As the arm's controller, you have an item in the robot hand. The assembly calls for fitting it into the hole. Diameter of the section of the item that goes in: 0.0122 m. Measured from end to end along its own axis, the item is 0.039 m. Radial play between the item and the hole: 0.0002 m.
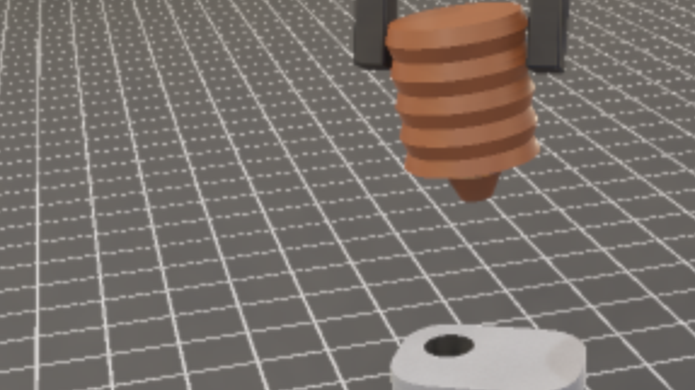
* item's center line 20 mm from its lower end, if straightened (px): (474, 107)
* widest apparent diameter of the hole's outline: 51 px
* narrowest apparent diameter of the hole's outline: 23 px
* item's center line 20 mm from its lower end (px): (466, 107)
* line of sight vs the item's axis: 74 deg

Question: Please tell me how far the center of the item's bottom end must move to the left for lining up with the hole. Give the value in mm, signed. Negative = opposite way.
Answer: 7.9

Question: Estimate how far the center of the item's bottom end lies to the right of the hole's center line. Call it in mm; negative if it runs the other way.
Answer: 7.9

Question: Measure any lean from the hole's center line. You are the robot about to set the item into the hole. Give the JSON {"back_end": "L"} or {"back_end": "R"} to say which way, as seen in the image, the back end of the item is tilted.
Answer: {"back_end": "L"}

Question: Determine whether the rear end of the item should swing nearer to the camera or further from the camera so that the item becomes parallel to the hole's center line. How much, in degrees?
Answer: 3 deg nearer
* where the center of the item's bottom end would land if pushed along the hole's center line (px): (481, 345)
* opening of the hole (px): (449, 345)
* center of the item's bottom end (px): (476, 196)
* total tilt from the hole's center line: 6 deg
